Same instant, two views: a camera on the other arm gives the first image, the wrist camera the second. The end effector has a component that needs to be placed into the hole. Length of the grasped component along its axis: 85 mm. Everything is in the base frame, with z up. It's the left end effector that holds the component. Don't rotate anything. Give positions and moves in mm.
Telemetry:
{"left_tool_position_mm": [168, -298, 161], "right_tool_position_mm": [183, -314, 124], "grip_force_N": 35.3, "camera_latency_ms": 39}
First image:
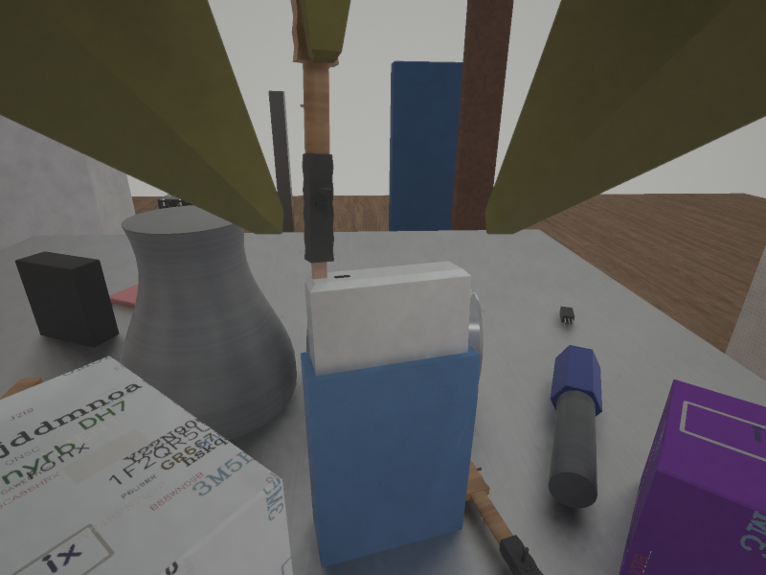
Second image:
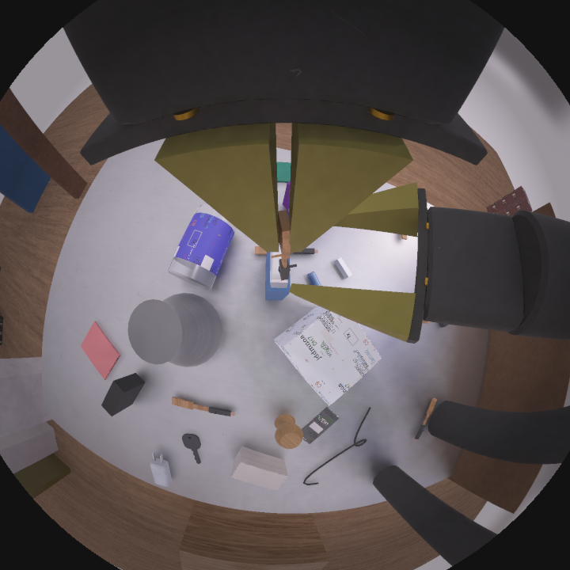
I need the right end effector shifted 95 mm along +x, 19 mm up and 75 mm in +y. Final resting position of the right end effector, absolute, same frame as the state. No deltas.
[278, -239, 143]
